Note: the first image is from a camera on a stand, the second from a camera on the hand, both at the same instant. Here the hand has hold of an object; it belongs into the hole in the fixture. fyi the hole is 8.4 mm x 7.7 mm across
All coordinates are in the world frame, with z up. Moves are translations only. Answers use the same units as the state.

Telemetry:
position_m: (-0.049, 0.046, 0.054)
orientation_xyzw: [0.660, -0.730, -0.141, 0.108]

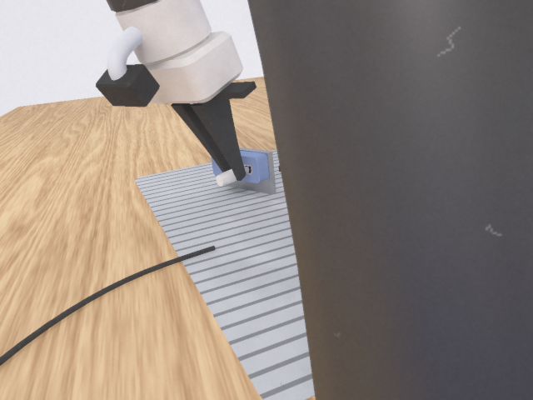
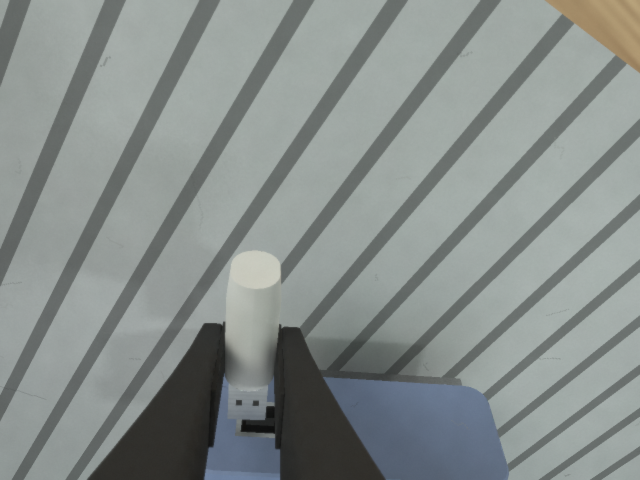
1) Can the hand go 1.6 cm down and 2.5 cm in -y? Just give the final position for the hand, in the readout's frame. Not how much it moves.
(-0.049, 0.021, 0.038)
